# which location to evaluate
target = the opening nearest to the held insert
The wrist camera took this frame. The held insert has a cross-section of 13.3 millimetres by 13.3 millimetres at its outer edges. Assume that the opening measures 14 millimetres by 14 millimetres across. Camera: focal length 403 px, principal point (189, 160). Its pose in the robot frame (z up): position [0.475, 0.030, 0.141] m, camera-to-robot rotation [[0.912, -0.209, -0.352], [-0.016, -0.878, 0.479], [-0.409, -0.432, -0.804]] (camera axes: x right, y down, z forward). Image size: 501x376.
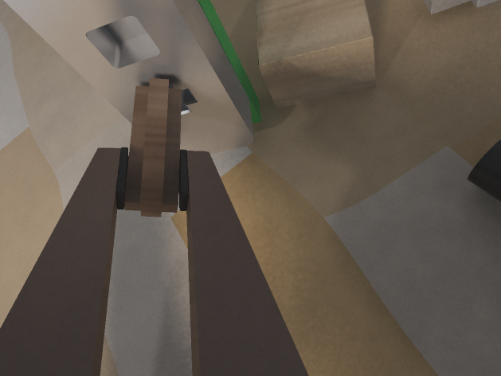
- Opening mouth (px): (170, 101)
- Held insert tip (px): (158, 93)
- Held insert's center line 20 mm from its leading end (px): (154, 152)
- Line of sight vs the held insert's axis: 52°
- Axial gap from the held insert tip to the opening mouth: 2.6 mm
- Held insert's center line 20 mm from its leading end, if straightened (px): (157, 151)
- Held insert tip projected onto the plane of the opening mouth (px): (158, 86)

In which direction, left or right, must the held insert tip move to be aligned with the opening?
Right

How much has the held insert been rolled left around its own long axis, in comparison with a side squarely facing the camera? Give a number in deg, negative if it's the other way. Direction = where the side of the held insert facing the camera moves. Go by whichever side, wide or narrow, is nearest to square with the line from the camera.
1

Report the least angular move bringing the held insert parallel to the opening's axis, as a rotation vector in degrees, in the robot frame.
[0, 0, 2]

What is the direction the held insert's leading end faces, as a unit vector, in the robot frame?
[0.03, 1.00, -0.01]

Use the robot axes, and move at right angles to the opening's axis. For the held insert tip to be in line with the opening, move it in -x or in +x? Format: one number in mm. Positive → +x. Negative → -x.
-0.2

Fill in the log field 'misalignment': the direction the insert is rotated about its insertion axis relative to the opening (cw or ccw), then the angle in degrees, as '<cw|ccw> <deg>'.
cw 29

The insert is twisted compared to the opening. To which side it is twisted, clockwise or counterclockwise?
Clockwise

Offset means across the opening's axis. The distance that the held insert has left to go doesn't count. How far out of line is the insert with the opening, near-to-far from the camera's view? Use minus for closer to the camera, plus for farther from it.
-7.5 mm

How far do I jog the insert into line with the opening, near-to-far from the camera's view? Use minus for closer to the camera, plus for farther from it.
+7.5 mm

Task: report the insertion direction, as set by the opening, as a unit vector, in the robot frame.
[0.00, 1.00, 0.00]
